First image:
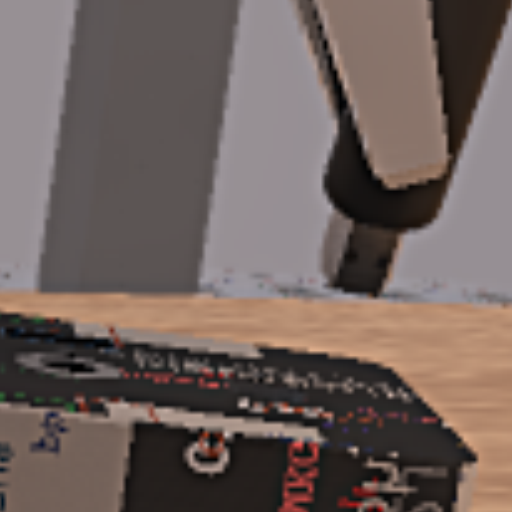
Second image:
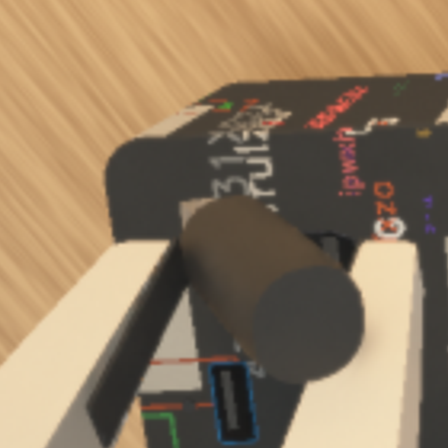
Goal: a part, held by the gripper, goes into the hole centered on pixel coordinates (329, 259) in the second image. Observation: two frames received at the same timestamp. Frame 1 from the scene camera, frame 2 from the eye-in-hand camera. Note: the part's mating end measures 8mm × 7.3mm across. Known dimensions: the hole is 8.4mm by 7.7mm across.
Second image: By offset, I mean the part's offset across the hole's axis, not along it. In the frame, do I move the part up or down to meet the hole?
down
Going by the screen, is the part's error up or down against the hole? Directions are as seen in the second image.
The error is up on the screen.
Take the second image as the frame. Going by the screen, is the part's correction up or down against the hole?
The correction is down on the screen.
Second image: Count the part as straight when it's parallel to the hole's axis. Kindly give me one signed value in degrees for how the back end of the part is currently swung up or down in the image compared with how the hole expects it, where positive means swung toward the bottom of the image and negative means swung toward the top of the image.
-3°
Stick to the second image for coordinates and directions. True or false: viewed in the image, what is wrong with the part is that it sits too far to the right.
False
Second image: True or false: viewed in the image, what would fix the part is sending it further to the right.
True
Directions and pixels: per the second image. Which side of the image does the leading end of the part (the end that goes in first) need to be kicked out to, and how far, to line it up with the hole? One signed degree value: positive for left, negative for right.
-33°
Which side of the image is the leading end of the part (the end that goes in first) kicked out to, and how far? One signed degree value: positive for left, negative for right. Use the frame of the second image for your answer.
33°
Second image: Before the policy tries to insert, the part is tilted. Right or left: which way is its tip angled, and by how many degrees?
Left, 33 degrees
